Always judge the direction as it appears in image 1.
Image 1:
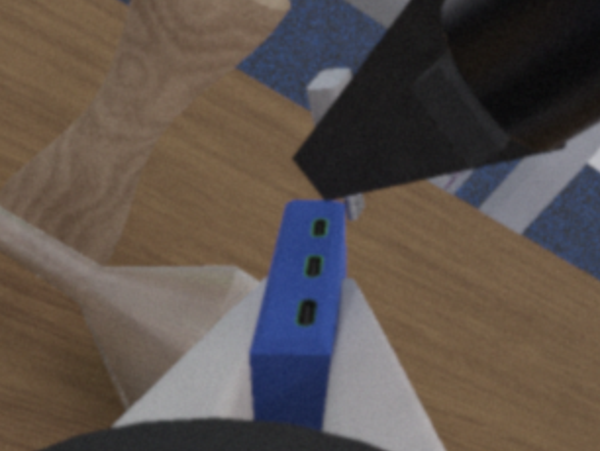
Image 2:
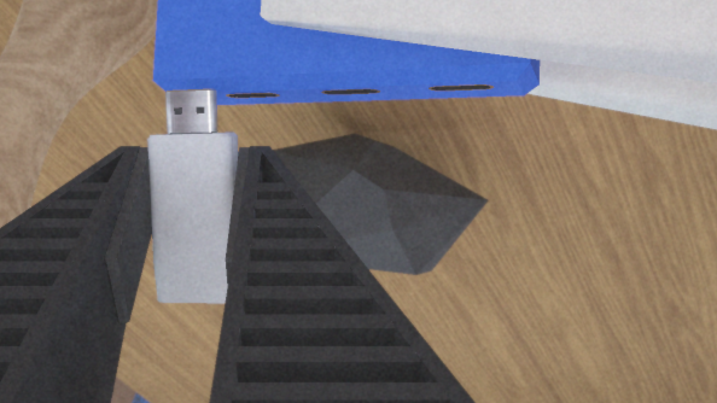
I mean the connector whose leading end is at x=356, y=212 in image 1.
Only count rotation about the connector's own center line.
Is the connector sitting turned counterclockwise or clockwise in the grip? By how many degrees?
9° counterclockwise
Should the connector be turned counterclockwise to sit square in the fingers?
no
